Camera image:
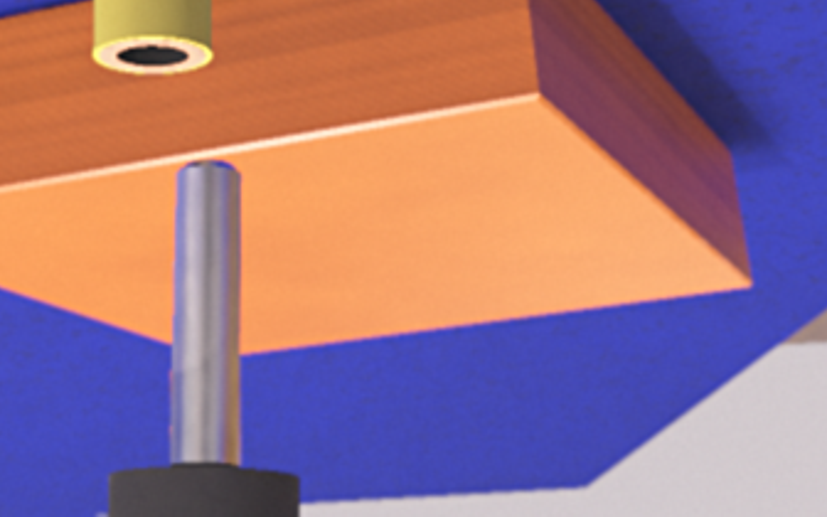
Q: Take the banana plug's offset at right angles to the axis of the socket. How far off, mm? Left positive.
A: -4 mm

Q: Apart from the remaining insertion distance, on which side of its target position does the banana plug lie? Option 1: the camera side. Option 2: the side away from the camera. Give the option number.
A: 1

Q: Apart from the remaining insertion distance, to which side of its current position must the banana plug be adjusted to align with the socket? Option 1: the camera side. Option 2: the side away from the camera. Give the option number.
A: 2

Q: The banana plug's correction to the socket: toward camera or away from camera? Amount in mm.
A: Away from camera, 1 mm.
